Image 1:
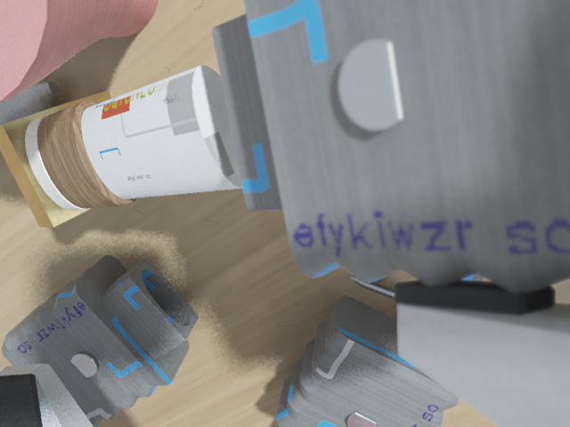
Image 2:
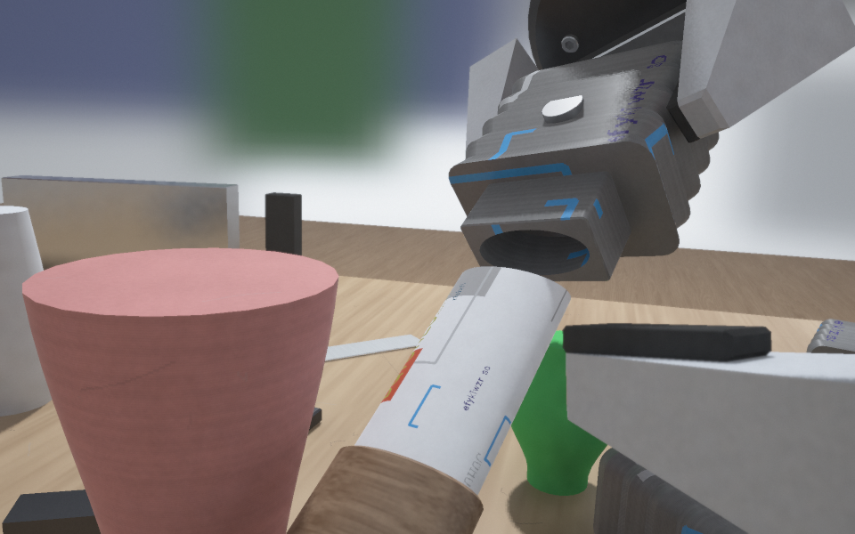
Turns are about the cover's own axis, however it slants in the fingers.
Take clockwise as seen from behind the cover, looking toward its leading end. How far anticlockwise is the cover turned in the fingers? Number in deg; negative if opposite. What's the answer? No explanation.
+15
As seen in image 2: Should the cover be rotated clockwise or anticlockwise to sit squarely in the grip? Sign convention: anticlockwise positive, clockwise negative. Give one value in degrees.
+15
